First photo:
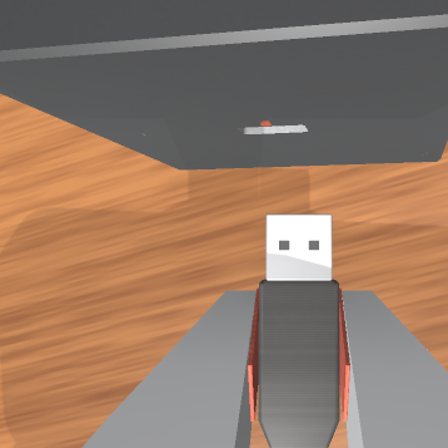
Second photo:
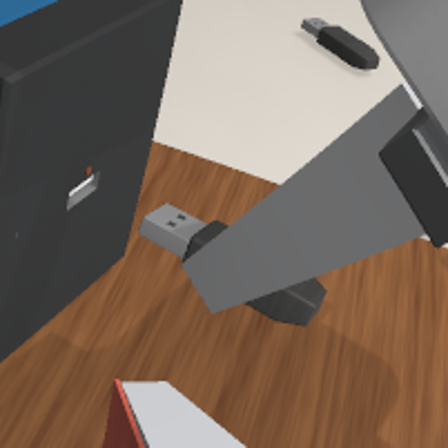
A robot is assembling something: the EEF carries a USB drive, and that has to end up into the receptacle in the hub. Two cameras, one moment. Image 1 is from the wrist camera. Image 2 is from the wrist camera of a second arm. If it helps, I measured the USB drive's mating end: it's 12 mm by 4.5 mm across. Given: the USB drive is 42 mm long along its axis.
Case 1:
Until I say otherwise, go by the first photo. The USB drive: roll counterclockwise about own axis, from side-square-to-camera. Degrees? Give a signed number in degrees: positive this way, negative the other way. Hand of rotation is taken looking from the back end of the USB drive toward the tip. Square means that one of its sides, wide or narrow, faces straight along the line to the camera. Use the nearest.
0.0
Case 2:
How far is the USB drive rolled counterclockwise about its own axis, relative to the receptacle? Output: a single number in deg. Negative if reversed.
-10.6
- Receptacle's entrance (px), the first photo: (273, 129)
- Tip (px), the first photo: (299, 214)
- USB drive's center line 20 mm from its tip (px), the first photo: (299, 324)
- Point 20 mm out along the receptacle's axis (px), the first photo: (272, 236)
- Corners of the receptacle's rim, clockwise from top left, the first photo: (236, 128), (304, 124), (308, 131), (244, 134)
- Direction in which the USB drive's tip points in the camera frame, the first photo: [0.00, -1.00, 0.09]
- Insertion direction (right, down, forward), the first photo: [0.00, -1.00, 0.09]
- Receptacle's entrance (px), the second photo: (83, 190)
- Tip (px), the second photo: (152, 217)
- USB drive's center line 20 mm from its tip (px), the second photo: (228, 259)
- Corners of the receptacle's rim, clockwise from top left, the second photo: (69, 192), (100, 169), (96, 188), (66, 211)
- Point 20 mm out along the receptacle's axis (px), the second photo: (158, 230)
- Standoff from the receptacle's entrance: 16 mm
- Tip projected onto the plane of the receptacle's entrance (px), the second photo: (93, 186)
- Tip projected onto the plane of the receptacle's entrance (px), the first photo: (299, 130)
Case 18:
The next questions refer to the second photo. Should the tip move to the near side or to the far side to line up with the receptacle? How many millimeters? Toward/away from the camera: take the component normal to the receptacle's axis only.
Near side, 5 mm
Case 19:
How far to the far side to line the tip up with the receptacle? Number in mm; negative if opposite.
-5
